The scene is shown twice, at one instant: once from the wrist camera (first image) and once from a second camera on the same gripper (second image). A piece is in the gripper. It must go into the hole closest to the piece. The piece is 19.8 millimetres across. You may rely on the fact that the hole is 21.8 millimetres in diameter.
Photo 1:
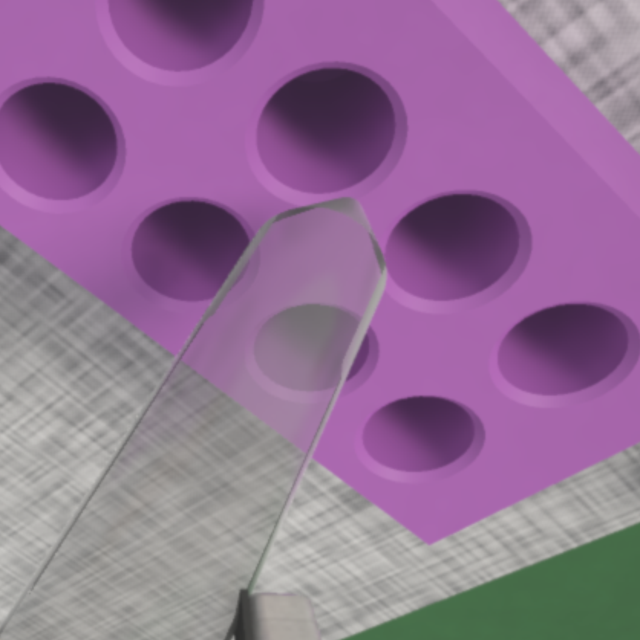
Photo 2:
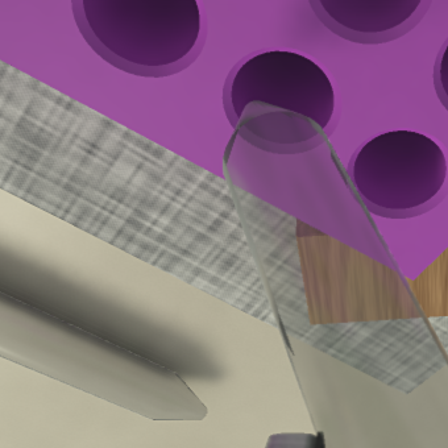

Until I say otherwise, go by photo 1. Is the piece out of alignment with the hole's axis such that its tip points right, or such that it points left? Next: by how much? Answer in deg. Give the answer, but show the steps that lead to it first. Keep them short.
Tip at x=346, y=211
50 mm back along its center line: x=241, y=406
If it were straight, that would be at x=363, y=436
The difference has a component of 119.8 px left
At about 8.66 px/mm, that's 119.8 / 8.66 = 13.8 mm
Its rear end leans asin(13.8 / 50) = 16° that way, so its tip points right
So: right, 16°

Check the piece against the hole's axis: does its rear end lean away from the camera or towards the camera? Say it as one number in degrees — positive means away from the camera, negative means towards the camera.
-5

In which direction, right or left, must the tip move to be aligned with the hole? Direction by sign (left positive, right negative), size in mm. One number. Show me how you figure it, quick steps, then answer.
Tip at x=346, y=211, hole at x=324, y=138
Gap along the axis ≈ 12.6 mm
Pushed straight in, it lands at x=343, y=171
Its miss has a component of 16.9 px right
Scale that way ≈ 6.46 px/mm
Offset = 16.9 / 6.46 = 2.6 mm
So: 2.6

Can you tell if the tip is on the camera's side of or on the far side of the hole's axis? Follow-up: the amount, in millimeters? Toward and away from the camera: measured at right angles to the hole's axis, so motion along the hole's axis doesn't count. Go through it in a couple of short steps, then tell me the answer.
Photo 1: tip at x=346, y=211, hole at x=324, y=138
Photo 2: tip at x=255, y=112, hole at x=282, y=103
Let g be the gap along the axis, d the offset away from photo 1's camera, and s the offset to the right in photo 1
s ≈ 2.6 mm
In photo 1 it looks 11.2 mm out along the axis: 0.46 g + 0.89 d - 0.02 s = 11.2
In photo 2 it looks 2.3 mm out along the axis: 0.49 g - 0.79 d + 0.37 s = 2.3
Solving: g = 12.6 mm, d = 6.1 mm
So: far side, 6.1 mm
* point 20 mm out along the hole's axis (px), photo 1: x=328, y=203
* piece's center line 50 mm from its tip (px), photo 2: x=329, y=275
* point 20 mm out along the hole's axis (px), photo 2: x=278, y=156
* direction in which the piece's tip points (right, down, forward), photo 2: [-0.35, -0.67, 0.65]
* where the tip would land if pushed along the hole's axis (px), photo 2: x=260, y=80

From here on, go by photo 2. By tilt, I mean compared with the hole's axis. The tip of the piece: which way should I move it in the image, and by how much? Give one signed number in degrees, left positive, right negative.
-16°

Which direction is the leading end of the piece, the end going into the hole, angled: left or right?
left
